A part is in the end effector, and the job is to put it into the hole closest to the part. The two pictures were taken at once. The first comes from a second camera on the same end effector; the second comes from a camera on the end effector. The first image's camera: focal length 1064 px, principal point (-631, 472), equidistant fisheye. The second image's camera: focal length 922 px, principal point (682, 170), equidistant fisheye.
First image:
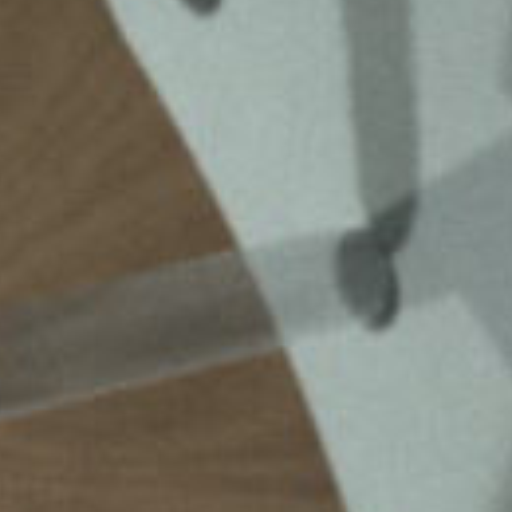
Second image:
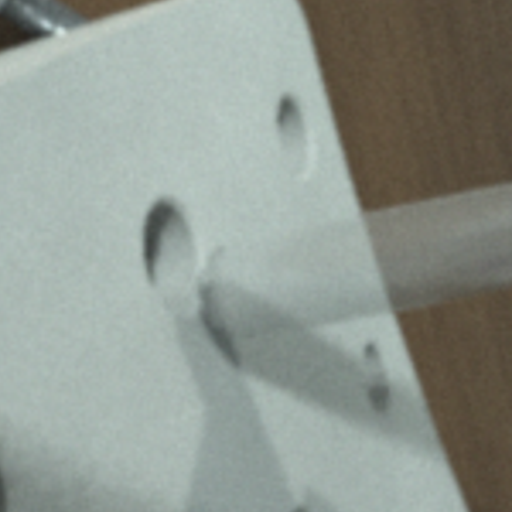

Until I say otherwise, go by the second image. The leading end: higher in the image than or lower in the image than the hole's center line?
Lower
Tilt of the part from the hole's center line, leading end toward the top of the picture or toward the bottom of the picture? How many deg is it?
Down, 1 degree
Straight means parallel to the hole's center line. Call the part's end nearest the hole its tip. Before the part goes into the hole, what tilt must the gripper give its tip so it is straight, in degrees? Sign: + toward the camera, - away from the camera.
-7°
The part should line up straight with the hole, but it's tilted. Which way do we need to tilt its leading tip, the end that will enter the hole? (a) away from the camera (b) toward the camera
a
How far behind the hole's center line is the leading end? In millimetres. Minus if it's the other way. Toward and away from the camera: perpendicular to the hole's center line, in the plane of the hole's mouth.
1.3
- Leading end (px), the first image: (376, 268)
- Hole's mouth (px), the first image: (363, 278)
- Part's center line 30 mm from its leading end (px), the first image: (93, 339)
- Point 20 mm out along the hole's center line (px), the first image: (199, 352)
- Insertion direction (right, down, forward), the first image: [0.89, -0.35, -0.30]
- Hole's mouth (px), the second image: (176, 256)
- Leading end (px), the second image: (203, 298)
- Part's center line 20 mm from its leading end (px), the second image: (427, 252)
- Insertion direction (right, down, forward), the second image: [-0.98, 0.19, 0.00]
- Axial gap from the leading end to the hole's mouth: 1.1 mm
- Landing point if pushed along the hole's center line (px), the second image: (193, 300)
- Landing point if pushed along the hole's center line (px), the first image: (385, 264)
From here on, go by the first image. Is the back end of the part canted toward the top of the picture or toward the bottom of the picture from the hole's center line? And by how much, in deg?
Up, 7 degrees
